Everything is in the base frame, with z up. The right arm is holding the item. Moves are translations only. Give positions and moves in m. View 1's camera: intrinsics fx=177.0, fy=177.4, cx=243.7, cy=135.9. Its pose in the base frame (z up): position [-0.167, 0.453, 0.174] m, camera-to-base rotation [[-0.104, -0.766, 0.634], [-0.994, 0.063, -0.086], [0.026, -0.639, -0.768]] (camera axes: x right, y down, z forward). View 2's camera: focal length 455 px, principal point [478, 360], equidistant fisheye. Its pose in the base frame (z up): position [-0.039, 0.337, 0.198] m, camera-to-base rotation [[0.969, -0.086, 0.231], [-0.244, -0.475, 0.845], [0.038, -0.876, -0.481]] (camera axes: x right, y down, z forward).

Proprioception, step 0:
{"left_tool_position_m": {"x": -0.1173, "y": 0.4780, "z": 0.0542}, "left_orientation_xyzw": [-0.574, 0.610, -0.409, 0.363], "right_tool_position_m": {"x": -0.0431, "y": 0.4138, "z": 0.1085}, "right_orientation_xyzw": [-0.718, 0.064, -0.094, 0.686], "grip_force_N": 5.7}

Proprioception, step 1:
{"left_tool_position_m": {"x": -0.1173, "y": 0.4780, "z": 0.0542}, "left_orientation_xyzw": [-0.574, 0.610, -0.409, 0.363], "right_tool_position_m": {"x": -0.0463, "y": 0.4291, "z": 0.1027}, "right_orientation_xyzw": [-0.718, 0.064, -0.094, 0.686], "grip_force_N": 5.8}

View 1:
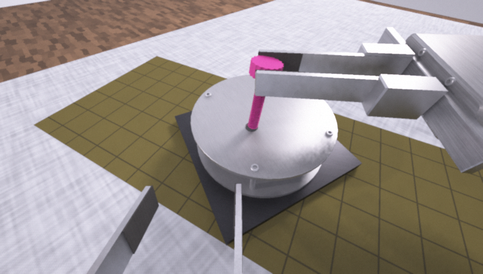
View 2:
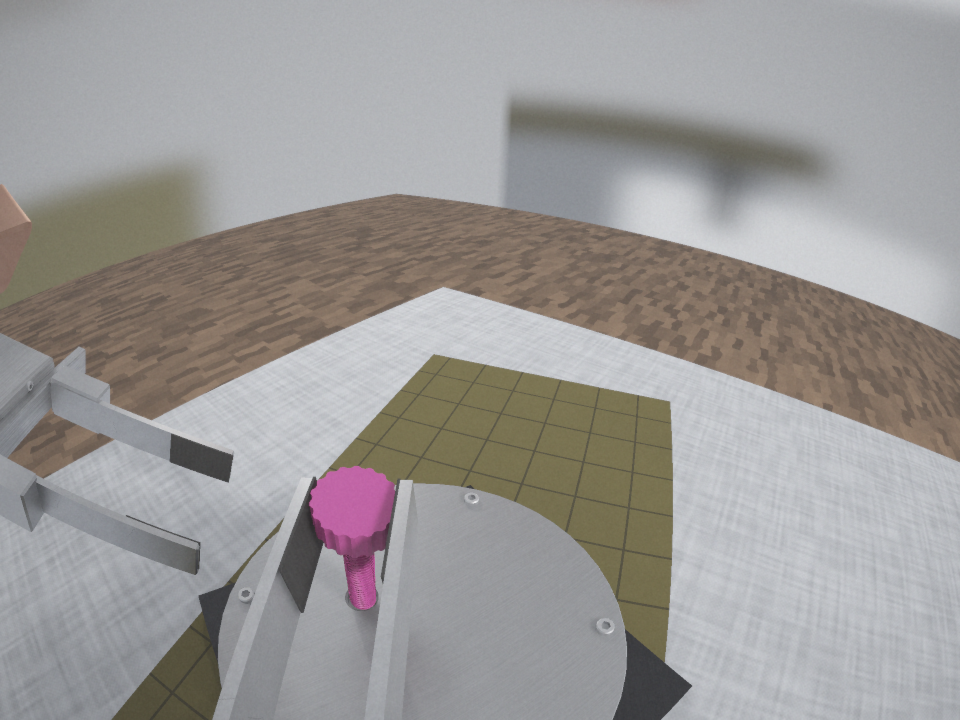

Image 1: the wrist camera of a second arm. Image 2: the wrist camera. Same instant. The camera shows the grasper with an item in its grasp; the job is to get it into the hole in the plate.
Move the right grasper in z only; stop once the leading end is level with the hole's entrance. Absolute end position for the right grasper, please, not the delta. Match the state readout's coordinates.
{"x": -0.0463, "y": 0.4291, "z": 0.1019}

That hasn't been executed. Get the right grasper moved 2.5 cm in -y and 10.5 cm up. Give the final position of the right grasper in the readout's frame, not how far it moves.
{"x": -0.0463, "y": 0.4041, "z": 0.2077}

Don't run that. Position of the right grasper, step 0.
{"x": -0.0431, "y": 0.4138, "z": 0.1085}
